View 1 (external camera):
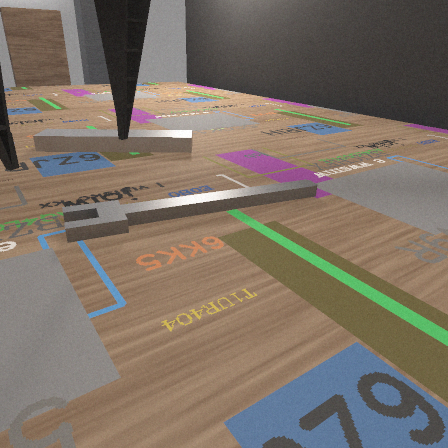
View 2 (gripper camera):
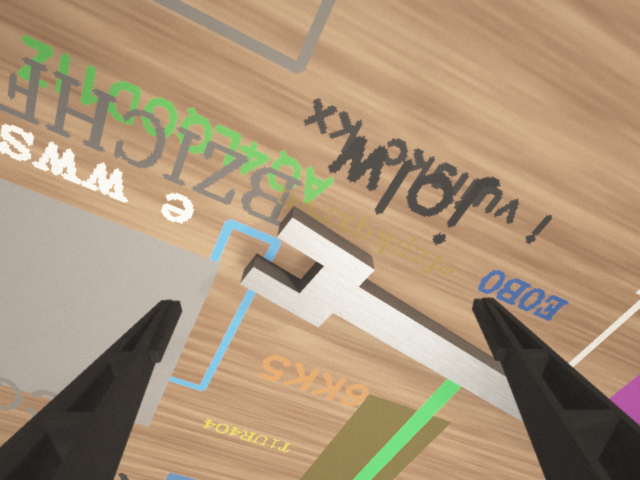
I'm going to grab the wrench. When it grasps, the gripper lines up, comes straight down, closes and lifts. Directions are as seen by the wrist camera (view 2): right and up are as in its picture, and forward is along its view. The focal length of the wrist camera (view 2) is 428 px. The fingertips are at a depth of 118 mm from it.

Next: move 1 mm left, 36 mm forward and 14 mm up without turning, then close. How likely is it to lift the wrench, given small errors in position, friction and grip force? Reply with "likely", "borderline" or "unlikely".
borderline

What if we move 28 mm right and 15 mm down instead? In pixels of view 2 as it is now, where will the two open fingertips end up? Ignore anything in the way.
[282, 360] and [574, 358]

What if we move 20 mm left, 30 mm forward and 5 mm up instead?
[151, 278] and [382, 277]

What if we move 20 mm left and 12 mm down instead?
[108, 349] and [398, 347]

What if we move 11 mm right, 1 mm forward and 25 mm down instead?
[223, 393] and [511, 392]

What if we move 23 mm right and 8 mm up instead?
[263, 277] and [554, 275]
